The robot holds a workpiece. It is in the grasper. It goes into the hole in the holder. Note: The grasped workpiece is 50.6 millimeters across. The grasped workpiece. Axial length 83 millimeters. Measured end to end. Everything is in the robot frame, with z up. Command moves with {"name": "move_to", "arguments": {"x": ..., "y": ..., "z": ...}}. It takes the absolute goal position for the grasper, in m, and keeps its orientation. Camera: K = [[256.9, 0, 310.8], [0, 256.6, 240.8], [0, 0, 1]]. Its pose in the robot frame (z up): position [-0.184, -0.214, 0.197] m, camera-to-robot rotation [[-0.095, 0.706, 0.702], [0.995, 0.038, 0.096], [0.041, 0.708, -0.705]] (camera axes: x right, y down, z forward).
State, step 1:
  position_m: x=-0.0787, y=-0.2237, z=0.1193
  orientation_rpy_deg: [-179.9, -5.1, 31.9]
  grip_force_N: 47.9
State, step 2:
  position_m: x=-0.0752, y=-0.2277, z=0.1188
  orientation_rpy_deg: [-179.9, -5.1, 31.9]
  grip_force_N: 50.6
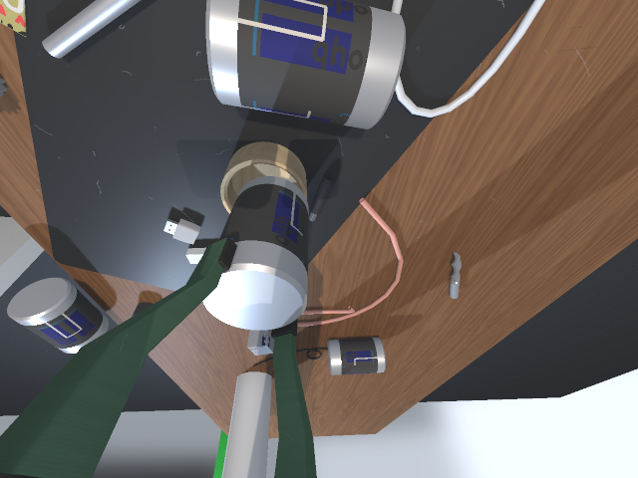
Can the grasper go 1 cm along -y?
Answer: {"name": "move_to", "arguments": {"x": -0.0752, "y": -0.2377, "z": 0.1188}}
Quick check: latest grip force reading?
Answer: 50.6 N
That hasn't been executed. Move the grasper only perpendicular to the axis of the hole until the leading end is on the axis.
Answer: {"name": "move_to", "arguments": {"x": -0.0780, "y": -0.2341, "z": 0.1188}}
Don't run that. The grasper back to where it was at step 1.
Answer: {"name": "move_to", "arguments": {"x": -0.0787, "y": -0.2237, "z": 0.1193}}
